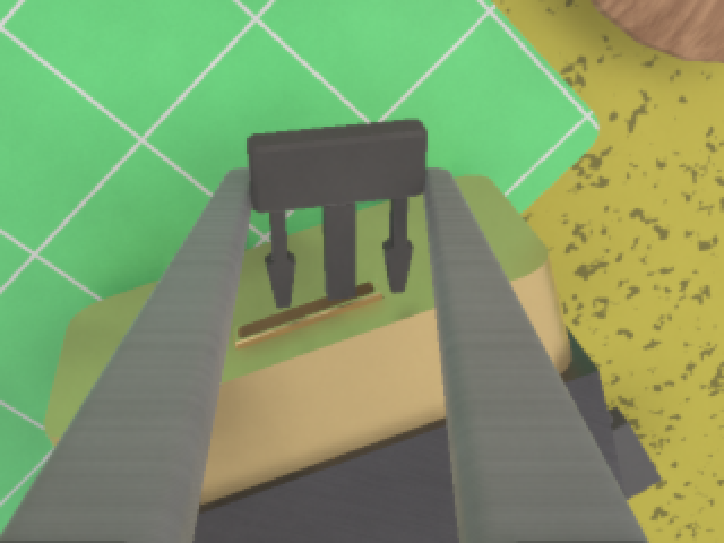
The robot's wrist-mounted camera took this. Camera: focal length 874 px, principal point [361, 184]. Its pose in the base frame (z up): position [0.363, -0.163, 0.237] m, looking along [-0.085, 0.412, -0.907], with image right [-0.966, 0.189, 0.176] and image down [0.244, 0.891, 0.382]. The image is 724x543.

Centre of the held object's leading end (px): [340, 294]
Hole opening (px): [305, 309]
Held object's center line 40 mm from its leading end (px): [337, 152]
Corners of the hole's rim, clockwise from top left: [237, 327], [371, 280], [375, 291], [238, 339]
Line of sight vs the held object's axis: 50°
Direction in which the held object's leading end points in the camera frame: [0.00, 0.84, 0.54]
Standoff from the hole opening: 6.0 mm
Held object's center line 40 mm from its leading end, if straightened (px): [288, 148]
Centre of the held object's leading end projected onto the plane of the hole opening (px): [347, 314]

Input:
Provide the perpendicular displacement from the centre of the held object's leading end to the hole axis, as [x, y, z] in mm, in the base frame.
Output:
[9.6, 0.9, -8.5]

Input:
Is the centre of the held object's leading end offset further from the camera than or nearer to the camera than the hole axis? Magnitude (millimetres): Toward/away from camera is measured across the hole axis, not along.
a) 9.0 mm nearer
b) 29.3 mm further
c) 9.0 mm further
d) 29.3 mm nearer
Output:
a

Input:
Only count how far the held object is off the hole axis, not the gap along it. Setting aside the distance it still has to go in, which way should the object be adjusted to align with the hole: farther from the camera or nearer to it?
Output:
Farther

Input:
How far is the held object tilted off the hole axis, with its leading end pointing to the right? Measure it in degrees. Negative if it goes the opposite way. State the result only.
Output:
-14

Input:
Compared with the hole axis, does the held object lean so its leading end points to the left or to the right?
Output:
Left

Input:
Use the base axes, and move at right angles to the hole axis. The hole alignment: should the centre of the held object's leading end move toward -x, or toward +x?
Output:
+x

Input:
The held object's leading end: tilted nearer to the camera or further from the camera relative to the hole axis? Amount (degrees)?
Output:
Further, 11°

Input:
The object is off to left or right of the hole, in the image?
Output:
Right

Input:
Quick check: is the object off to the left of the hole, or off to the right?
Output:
It's off to the right.

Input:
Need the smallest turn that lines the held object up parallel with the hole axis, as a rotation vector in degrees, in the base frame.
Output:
[10, 1, 14]

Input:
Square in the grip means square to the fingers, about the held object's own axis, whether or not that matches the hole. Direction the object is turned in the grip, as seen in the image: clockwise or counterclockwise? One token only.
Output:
counterclockwise

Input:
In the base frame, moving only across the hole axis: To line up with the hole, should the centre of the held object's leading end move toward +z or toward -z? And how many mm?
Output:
-z, 8.5 mm
